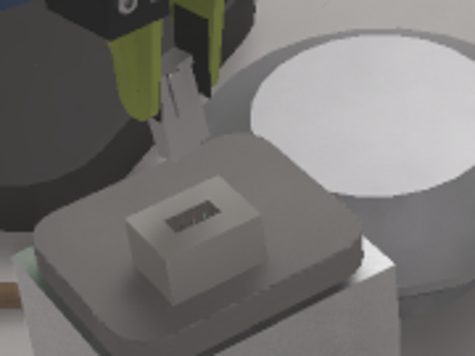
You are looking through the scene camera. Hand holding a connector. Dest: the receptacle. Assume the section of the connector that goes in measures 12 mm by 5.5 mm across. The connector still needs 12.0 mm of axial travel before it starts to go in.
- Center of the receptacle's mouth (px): x=192, y=216
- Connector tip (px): x=184, y=146
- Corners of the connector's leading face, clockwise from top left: x=159, y=156, x=194, y=128, x=210, y=136, x=174, y=164
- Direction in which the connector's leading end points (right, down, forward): [0.18, 0.71, 0.68]
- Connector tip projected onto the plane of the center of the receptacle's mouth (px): x=191, y=186

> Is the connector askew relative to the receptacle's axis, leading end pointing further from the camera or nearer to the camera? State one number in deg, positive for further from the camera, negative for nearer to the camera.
2

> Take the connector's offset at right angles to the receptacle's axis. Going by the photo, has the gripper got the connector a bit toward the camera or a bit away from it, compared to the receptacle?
A bit away from the camera, 11.9 mm.

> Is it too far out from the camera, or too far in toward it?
Too far out from the camera, 11.9 mm.

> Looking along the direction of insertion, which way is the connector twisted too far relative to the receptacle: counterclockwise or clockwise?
counterclockwise

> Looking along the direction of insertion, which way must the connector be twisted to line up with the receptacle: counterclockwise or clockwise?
clockwise

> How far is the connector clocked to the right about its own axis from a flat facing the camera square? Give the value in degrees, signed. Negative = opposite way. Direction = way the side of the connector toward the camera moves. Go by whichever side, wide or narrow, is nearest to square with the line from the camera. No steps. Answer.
33
